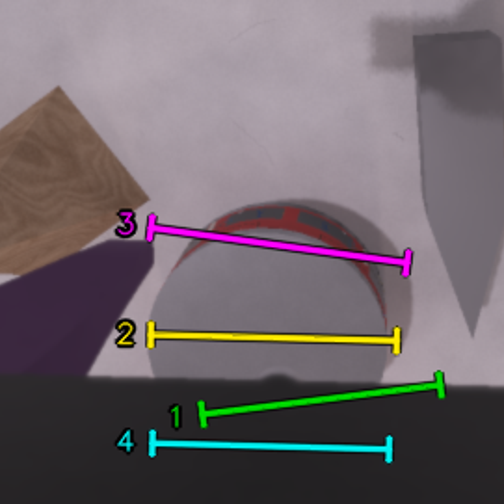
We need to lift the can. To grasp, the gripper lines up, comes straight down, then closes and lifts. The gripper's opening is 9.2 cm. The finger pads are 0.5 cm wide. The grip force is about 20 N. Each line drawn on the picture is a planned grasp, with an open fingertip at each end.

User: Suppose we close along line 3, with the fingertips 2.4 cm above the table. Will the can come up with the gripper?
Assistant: No.
